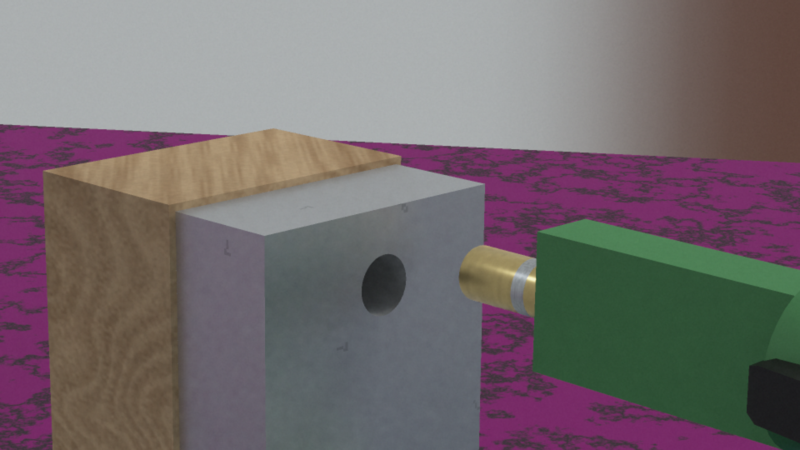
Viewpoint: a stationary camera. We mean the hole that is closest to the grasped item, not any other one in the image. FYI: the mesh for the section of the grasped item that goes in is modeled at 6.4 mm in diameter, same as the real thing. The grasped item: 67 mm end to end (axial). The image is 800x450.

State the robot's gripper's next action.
Shift the grasped item 4 mm down in the image and 5 mm towards the camera. Then guide it straight in.

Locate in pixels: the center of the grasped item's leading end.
[477, 272]

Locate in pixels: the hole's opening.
[384, 285]

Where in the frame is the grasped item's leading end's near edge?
[459, 267]

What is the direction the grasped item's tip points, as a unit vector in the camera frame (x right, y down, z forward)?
[-0.71, -0.19, 0.68]

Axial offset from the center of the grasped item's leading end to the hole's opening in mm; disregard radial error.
8 mm

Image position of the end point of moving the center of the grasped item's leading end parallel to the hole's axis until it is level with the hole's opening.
[423, 258]
